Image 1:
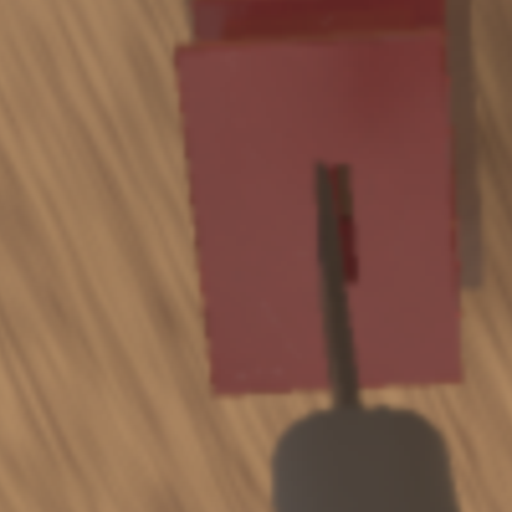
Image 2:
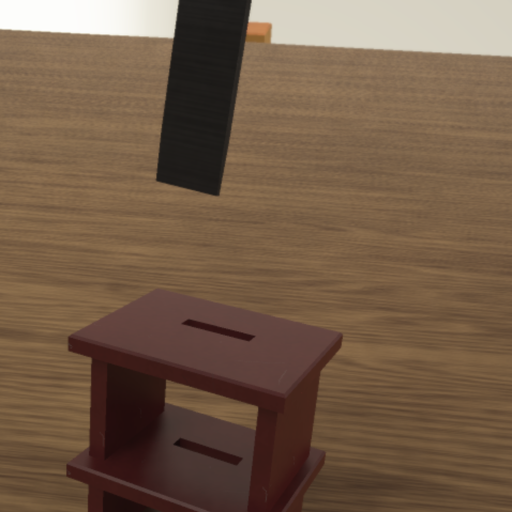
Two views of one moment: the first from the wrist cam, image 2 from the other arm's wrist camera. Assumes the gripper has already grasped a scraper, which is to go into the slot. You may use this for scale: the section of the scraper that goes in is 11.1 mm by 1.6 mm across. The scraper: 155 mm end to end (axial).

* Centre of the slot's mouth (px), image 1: (341, 225)
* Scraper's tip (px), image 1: (322, 219)
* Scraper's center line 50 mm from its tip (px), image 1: (349, 431)
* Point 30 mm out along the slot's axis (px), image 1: (330, 319)
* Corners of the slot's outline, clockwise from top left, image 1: (323, 165), (349, 164), (359, 283), (333, 285)
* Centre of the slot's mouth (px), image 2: (218, 329)
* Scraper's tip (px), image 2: (187, 188)
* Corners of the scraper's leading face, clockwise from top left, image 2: (155, 181), (158, 180), (219, 195), (216, 196)
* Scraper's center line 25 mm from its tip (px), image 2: (211, 19)
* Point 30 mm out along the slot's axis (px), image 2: (233, 143)
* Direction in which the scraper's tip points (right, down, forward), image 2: [-0.16, 0.95, 0.28]
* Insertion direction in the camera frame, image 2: [-0.08, 0.94, 0.33]
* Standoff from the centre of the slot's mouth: 22.2 mm
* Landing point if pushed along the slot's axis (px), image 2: (178, 320)
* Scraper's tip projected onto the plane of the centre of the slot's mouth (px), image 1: (331, 155)
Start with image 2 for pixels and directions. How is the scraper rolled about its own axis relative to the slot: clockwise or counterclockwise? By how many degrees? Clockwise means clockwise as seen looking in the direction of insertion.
Clockwise, 3°
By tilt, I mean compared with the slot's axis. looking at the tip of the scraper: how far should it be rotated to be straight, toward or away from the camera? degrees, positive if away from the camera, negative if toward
+3°
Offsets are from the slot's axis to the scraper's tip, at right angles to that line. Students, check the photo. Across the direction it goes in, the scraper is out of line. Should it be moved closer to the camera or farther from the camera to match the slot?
Closer
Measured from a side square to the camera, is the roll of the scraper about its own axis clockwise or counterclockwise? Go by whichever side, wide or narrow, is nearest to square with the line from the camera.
Clockwise
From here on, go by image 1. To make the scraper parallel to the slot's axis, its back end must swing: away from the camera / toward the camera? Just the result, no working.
Toward
